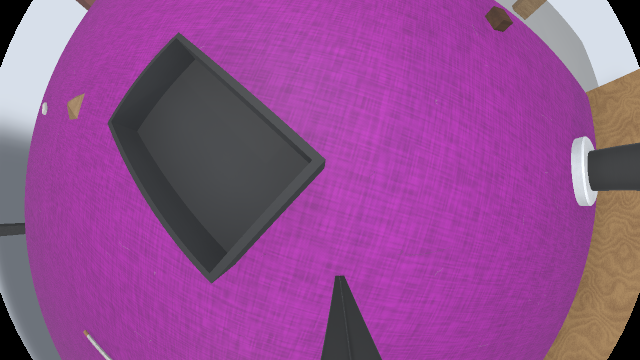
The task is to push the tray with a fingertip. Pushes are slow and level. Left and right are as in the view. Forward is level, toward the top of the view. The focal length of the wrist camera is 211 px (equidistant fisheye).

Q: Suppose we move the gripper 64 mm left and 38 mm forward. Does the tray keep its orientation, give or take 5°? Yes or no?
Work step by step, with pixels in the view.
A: The push goes from [338, 283] to [220, 210].
In the view, it goes mostly left.
The center of mass is at [196, 141].
The push's line passes below the center of mass.
Pushing left, below the center of mass, turns it clockwise.
Answer: No

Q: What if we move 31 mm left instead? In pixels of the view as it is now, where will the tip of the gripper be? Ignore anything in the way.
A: [280, 282]

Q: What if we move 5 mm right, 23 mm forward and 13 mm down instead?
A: [345, 237]

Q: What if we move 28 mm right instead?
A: [389, 280]

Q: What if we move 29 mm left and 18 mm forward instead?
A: [283, 251]
